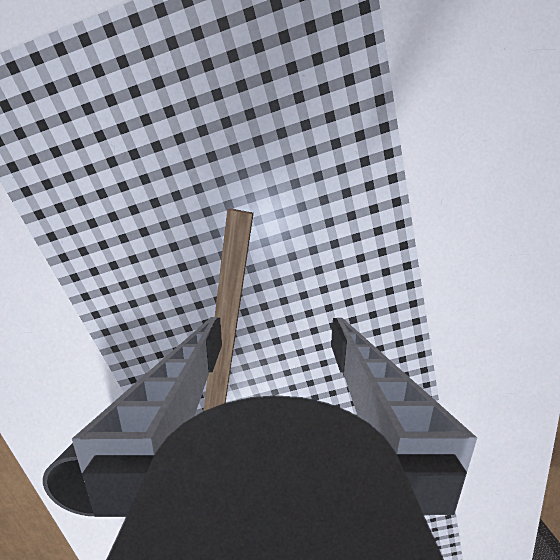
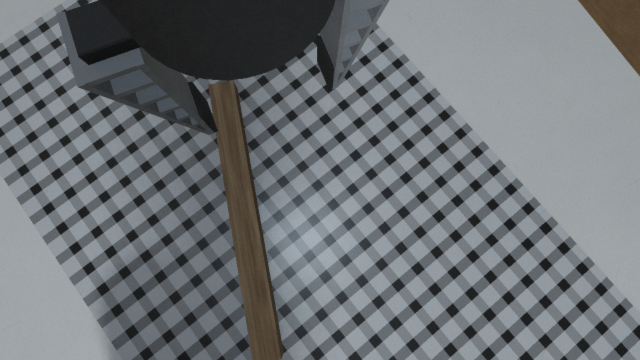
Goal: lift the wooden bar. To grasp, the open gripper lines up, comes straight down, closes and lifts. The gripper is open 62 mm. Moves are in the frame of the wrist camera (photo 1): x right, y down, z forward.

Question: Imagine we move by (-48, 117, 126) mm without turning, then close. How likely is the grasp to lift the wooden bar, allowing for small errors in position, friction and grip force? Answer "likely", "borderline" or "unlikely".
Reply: unlikely

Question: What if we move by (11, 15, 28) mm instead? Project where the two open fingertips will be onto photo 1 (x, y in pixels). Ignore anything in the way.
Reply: (247, 345) and (340, 346)

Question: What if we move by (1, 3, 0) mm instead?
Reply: (222, 337) and (333, 337)

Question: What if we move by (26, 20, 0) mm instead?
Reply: (267, 367) and (377, 367)

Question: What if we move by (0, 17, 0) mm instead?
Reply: (221, 361) and (331, 361)
